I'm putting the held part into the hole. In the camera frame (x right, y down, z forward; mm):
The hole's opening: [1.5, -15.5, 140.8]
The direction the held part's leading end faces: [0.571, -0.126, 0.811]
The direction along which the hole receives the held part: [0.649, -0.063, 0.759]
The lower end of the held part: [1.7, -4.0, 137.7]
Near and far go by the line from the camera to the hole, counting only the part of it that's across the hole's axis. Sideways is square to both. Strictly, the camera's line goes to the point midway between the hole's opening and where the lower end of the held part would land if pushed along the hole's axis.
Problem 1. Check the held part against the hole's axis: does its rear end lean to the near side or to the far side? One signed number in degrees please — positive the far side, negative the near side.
-5.5
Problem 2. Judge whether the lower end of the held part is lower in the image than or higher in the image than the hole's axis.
lower
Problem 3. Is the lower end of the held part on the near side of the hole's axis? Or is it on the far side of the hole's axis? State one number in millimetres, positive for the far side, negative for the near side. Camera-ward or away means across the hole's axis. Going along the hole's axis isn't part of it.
-2.5
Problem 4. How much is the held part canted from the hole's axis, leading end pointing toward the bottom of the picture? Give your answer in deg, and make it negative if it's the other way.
-3.4
